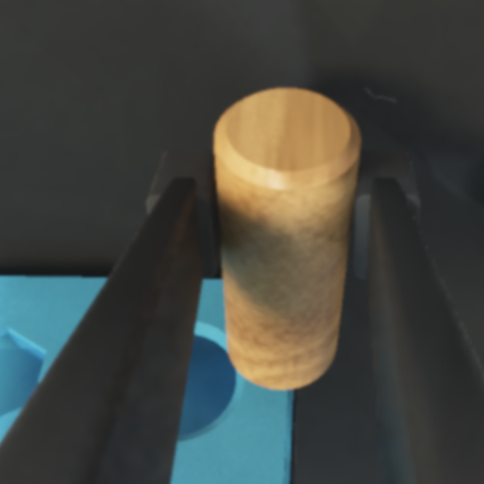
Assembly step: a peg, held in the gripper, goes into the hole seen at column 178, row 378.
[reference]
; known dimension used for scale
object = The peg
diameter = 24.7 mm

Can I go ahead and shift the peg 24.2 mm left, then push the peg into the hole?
No. Swing the peg's back end 3° left, pivoting on its tip. Then make that move, and slide it straight in.
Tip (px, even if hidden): (281, 345)
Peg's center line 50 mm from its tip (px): (286, 195)
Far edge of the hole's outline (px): (173, 329)
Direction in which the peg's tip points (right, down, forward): [-0.05, 0.69, 0.72]
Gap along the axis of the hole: 5.1 mm
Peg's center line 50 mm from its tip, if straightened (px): (272, 204)
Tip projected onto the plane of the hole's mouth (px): (282, 356)
